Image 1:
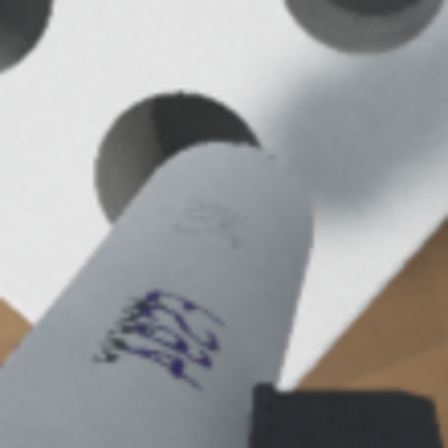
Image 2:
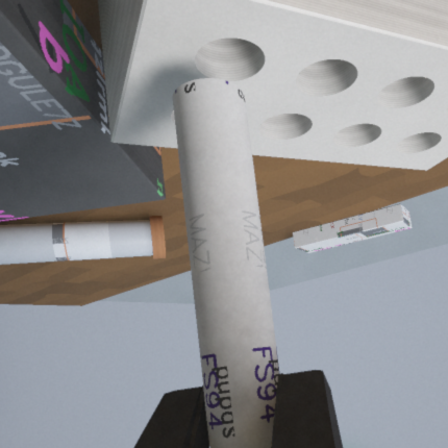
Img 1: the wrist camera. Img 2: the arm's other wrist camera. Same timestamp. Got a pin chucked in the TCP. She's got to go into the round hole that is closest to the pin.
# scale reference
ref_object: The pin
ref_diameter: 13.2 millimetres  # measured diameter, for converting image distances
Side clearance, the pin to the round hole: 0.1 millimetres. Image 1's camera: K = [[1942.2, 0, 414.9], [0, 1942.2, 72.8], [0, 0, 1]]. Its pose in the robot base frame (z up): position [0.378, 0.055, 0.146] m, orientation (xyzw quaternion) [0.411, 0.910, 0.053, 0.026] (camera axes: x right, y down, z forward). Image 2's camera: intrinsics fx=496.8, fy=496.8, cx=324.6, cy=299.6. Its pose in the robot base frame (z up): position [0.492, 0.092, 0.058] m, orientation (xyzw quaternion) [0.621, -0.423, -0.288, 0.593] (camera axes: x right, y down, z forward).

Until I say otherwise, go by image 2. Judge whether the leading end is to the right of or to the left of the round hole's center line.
left

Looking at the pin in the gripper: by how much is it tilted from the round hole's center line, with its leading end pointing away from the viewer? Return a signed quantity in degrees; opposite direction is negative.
-0.4

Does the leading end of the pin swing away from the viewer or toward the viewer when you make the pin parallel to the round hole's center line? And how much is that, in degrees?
away, 0.4°

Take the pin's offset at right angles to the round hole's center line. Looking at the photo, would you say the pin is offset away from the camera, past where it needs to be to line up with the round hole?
No
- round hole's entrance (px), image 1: [180, 176]
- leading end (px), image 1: [223, 231]
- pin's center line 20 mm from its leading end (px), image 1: [193, 293]
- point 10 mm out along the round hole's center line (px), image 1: [163, 200]
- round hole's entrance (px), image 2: [230, 61]
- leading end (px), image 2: [209, 98]
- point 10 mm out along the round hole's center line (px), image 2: [236, 109]
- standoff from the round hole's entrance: 8.1 mm
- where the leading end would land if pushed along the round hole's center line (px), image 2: [204, 59]
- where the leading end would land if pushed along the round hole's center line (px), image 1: [234, 210]

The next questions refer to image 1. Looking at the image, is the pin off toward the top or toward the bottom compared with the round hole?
It's off toward the bottom of the image.
